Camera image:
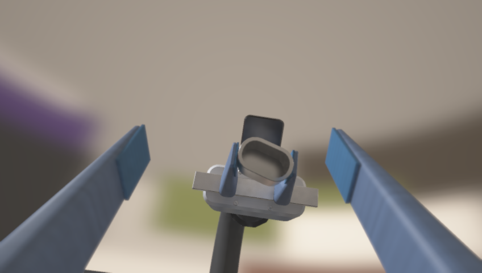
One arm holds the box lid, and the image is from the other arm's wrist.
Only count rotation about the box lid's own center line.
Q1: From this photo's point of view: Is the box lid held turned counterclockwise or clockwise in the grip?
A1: clockwise
